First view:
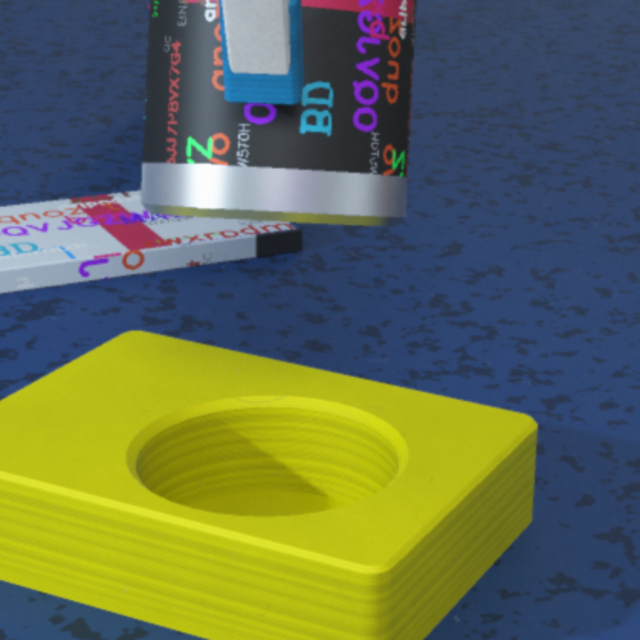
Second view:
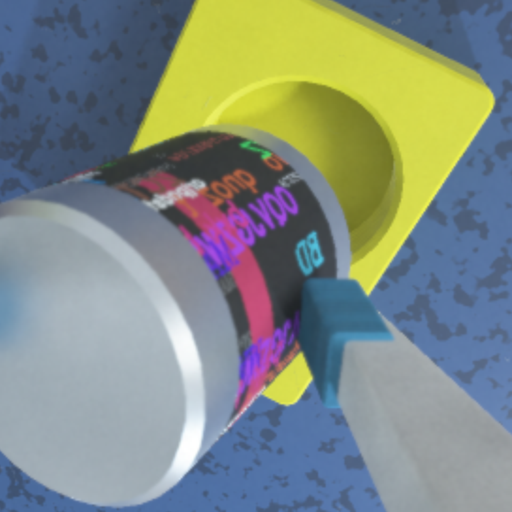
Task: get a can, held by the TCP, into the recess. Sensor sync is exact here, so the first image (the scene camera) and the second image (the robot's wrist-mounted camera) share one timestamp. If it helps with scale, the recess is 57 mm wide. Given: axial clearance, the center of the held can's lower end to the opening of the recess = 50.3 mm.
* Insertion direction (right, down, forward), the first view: [-0.05, 0.94, 0.34]
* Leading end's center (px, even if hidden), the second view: [236, 241]
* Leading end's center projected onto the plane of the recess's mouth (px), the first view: [273, 436]

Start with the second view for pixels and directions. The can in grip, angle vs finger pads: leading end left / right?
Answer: Right
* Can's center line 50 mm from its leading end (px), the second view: [116, 322]

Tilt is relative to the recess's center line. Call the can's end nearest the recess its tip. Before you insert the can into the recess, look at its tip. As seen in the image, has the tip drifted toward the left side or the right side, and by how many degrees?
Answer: The right side, 17 degrees

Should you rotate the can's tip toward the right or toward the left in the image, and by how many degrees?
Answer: Toward the left, 17°
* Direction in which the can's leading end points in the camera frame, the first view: [-0.05, 1.00, 0.04]
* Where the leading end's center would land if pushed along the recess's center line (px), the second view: [263, 180]
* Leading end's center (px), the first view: [273, 219]
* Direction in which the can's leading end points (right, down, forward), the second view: [0.55, -0.33, 0.77]
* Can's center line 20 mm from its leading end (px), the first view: [278, 125]
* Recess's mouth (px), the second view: [291, 182]
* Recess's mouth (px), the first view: [268, 451]

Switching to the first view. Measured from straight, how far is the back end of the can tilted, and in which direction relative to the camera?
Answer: 17°, away from the camera
